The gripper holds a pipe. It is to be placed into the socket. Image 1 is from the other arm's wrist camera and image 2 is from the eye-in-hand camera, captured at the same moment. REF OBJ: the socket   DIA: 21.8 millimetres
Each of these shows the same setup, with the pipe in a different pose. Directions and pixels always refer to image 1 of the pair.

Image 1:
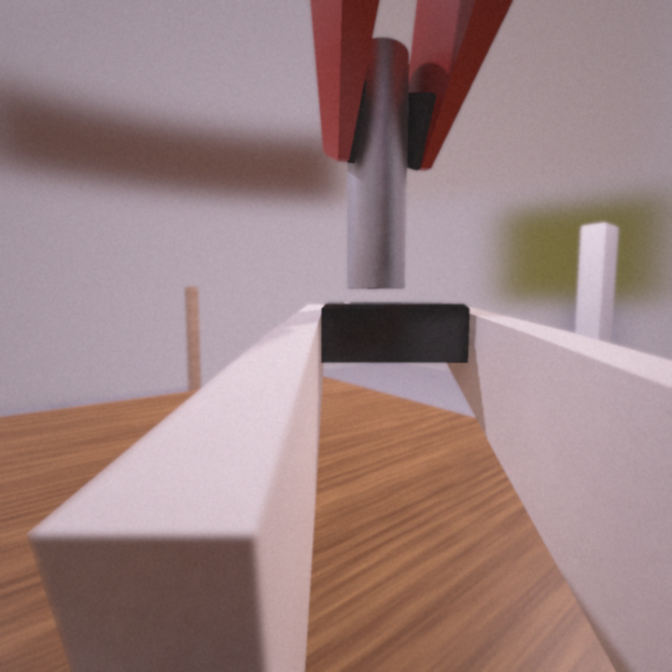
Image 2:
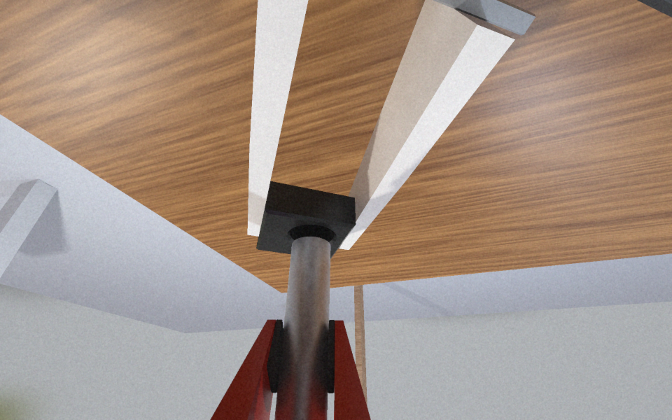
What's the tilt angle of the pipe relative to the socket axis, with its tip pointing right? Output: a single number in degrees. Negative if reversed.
0.0
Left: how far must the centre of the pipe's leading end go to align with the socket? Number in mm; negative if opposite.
0
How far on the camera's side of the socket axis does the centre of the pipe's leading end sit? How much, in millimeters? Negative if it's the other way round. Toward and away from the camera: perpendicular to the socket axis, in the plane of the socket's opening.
0
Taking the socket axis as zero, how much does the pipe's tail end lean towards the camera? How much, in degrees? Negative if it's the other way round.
0.0
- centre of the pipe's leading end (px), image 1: [375, 288]
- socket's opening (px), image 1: [375, 302]
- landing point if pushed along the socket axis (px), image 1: [375, 302]

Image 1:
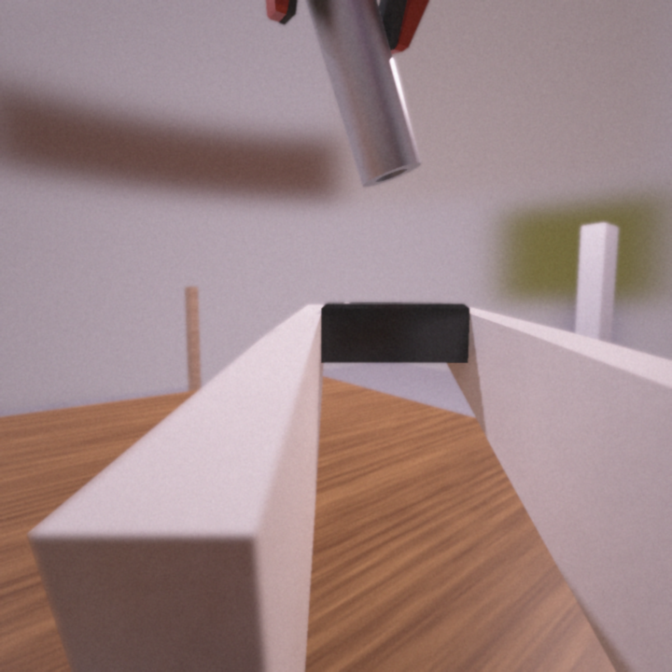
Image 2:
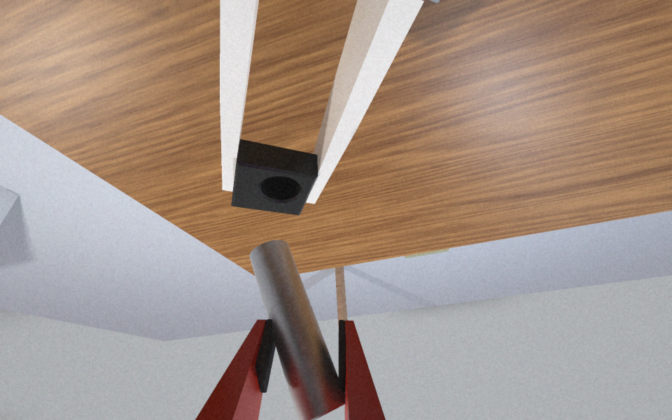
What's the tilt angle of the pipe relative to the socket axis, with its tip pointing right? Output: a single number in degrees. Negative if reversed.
17.9
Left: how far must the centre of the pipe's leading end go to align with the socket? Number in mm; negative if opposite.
5
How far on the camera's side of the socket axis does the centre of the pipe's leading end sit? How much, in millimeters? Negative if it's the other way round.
2
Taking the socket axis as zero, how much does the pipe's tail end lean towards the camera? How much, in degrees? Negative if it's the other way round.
8.3
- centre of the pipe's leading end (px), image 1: [391, 175]
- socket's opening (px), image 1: [375, 302]
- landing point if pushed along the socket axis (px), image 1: [389, 303]

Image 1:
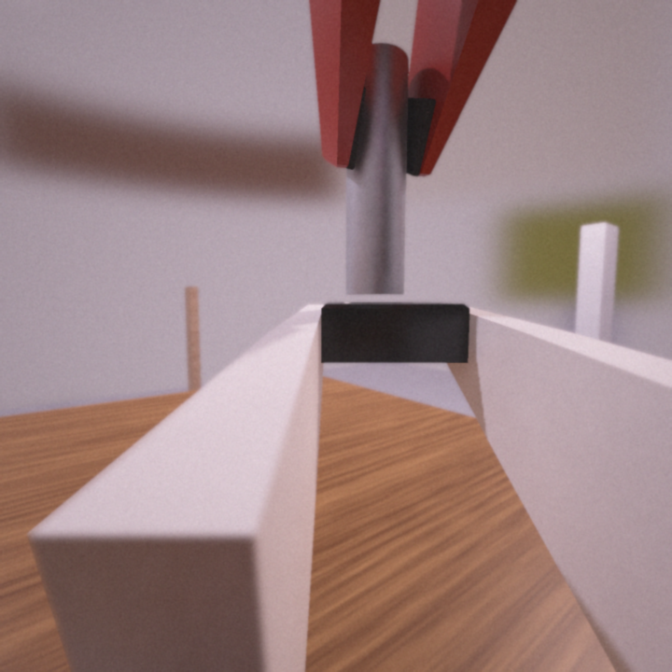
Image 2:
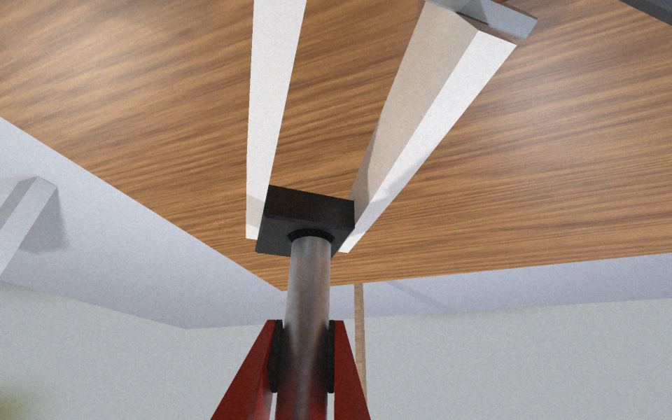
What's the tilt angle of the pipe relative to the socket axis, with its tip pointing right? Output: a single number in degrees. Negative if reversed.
-0.1
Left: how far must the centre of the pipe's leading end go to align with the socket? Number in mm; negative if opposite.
0
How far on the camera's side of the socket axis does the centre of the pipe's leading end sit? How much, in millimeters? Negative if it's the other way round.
1
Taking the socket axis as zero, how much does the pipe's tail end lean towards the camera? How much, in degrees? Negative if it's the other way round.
0.0
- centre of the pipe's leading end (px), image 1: [374, 294]
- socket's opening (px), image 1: [375, 302]
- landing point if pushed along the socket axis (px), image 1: [374, 302]

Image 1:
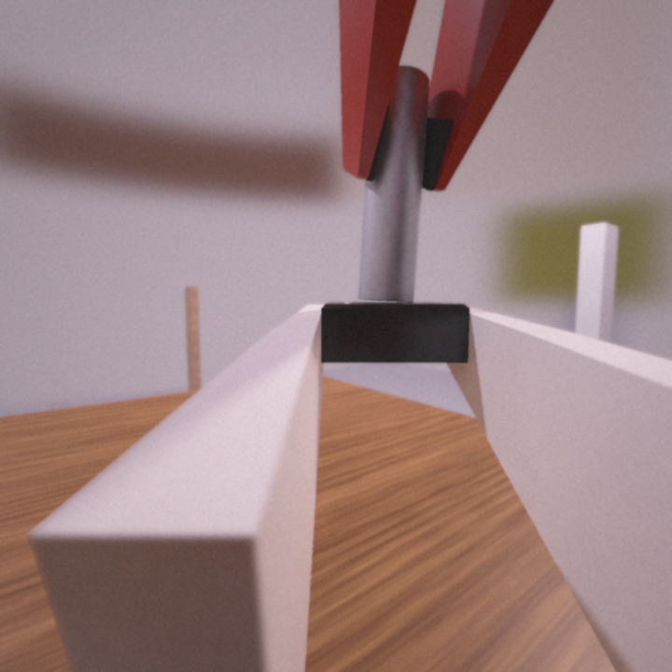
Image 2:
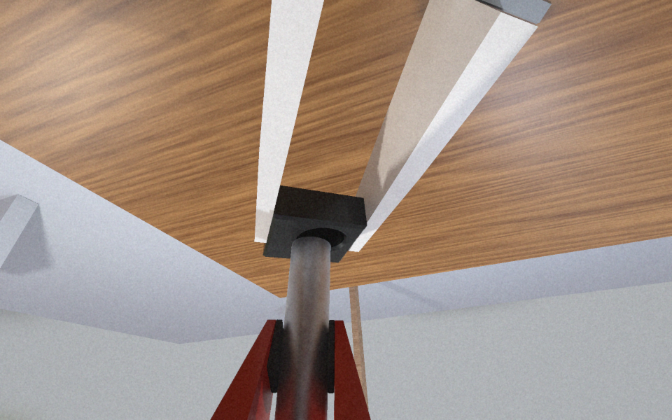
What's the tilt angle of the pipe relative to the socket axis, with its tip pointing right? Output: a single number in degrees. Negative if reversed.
-3.0
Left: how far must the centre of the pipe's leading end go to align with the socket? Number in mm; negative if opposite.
3
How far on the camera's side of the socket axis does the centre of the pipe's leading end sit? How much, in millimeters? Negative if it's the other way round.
-5
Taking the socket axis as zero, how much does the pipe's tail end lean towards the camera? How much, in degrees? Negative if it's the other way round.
-1.6
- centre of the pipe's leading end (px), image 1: [385, 300]
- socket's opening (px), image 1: [375, 302]
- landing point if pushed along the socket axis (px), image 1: [385, 302]

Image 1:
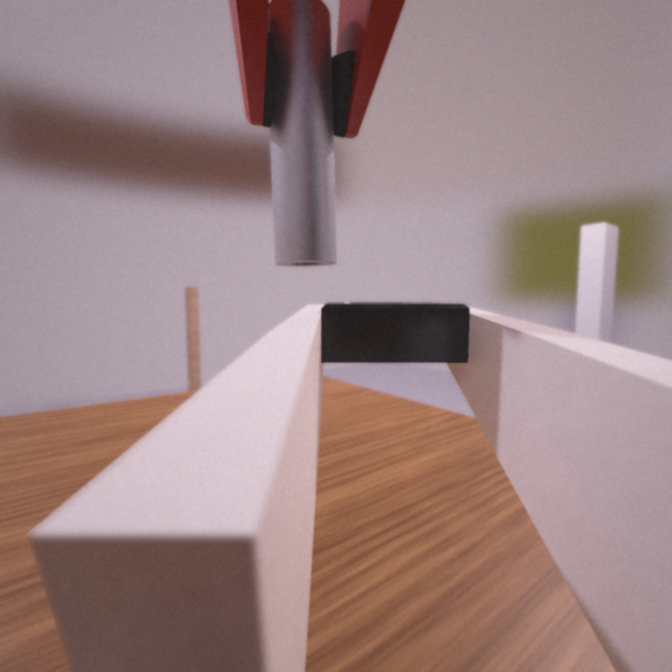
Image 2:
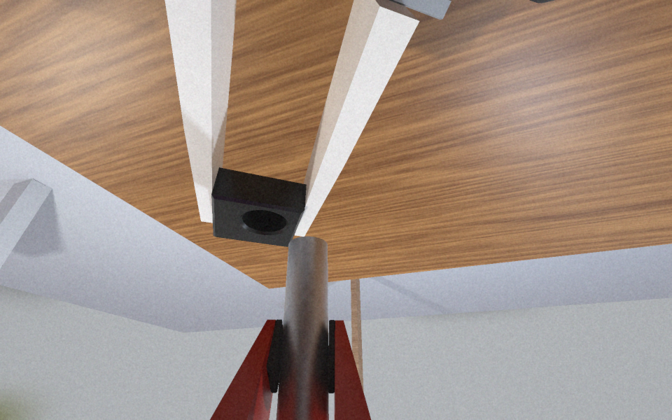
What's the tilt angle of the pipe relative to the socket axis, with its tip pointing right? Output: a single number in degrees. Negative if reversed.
1.5
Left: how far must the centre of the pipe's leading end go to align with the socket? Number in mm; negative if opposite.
-22
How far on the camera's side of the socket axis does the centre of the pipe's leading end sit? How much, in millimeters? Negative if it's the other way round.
7
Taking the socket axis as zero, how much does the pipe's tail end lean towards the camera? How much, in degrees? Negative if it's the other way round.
-0.1
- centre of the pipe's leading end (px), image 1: [306, 263]
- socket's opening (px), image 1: [375, 302]
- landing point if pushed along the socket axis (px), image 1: [306, 303]

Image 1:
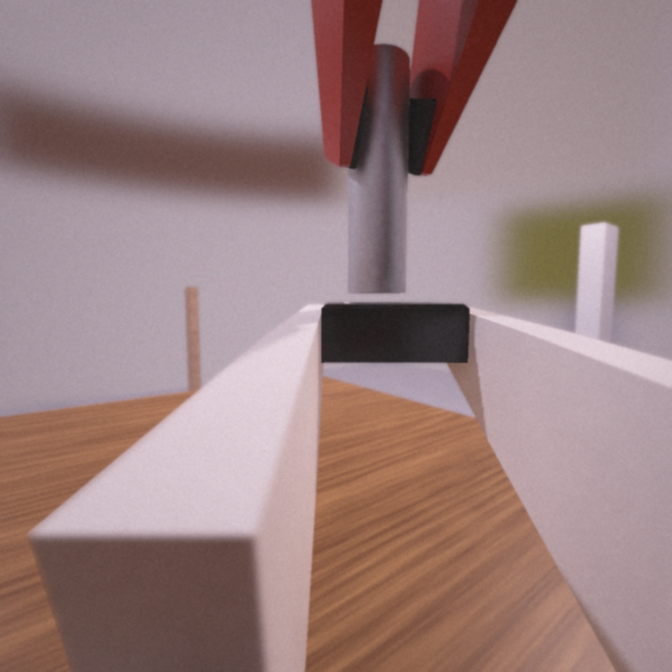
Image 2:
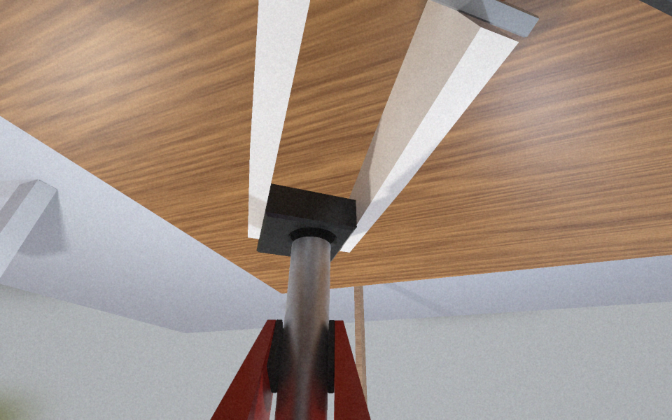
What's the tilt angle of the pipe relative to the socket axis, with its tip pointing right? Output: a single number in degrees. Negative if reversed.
0.0
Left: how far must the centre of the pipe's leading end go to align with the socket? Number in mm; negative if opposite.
0
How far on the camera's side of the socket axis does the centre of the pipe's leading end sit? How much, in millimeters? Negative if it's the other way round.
0
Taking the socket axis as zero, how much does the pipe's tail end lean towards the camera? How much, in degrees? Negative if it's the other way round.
0.0
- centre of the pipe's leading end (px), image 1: [376, 293]
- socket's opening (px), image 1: [375, 302]
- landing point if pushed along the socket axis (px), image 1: [376, 302]
